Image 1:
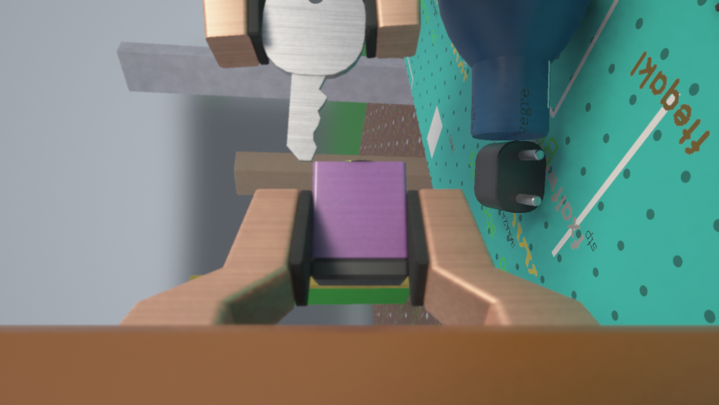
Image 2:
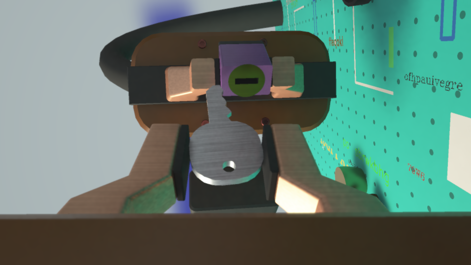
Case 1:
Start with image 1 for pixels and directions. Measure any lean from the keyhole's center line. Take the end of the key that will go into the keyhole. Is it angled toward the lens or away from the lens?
Away from the lens
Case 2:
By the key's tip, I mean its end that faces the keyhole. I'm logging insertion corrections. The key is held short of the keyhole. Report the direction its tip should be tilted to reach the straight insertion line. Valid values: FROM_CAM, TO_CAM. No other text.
TO_CAM
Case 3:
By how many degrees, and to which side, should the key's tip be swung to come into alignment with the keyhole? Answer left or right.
3 degrees, right
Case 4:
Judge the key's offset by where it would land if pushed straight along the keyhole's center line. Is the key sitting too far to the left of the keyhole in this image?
Yes
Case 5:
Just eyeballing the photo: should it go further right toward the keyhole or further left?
It should go further right.
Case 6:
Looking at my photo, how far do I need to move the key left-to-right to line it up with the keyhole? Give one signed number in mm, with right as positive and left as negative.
+12 mm
